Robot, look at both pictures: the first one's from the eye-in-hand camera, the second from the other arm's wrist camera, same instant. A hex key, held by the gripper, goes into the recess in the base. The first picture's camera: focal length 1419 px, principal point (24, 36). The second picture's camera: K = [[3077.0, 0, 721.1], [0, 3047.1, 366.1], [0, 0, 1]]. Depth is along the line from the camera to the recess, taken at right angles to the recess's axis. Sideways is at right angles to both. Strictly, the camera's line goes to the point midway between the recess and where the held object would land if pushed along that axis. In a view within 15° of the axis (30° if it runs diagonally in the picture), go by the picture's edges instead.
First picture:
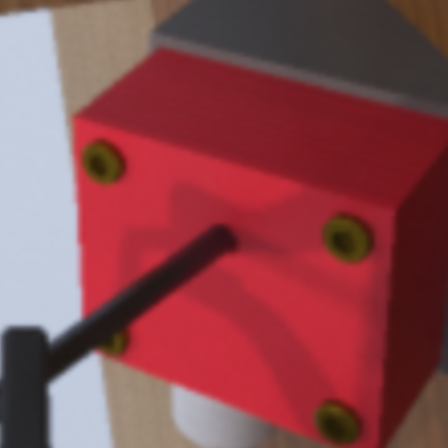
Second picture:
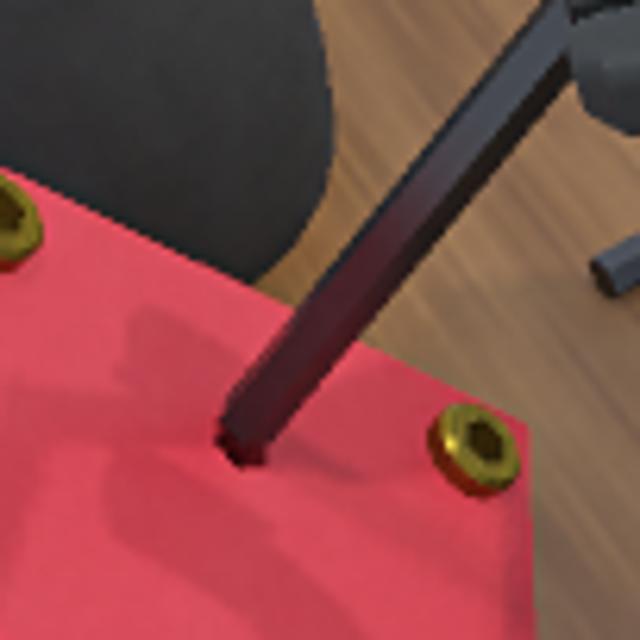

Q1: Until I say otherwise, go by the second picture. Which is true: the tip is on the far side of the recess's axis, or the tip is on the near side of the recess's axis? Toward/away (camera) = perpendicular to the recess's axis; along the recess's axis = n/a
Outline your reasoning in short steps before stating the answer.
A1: The second picture: tip at (245, 423), recess at (241, 443)
The first picture: tip at (225, 235), recess at (226, 242)
Let g be the gap along the axis, d the offset away from the second picture's camera, and s the offset downward in the second picture
s ≈ -0.7 mm
In the second picture it looks 1.0 mm out along the axis: 0.76 g + 0.65 d = 1.0
In the first picture it looks -0.6 mm out along the axis: 0.69 g - 0.73 d + 0.02 s = -0.6
Solving: g = 0.3 mm, d = 1.1 mm
Answer: Far side
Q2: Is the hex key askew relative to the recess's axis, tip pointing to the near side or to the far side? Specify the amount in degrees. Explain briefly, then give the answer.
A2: If it were straight, the hex key would be seen about 50° from end-on
It's seen about 47° from end-on
Its tail end leans 50 - 47 = 3° to the near side, so its tip points to the far side
Answer: Far side, 3°
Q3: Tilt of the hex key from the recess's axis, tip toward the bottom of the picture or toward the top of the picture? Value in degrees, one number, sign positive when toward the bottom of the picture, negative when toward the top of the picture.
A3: 8
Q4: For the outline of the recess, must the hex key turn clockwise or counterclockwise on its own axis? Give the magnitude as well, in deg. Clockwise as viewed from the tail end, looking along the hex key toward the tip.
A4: Unclear from this view: somewhere between 2° counterclockwise and 36° counterclockwise. A closer look or another angle would help.
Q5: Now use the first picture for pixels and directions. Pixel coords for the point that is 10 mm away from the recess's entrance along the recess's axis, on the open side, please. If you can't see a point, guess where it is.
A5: (190, 280)
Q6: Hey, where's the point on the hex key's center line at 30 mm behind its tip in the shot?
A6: (80, 340)
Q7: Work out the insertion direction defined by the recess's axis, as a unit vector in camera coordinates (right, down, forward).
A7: [0.57, -0.40, 0.72]
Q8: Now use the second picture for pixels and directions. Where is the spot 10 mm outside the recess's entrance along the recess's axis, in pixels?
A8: (338, 360)
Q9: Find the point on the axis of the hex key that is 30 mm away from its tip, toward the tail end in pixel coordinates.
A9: (493, 118)
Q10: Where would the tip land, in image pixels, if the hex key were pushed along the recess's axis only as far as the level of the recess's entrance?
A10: (242, 426)
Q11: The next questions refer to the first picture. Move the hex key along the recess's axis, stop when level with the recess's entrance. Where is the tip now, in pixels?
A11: (226, 234)
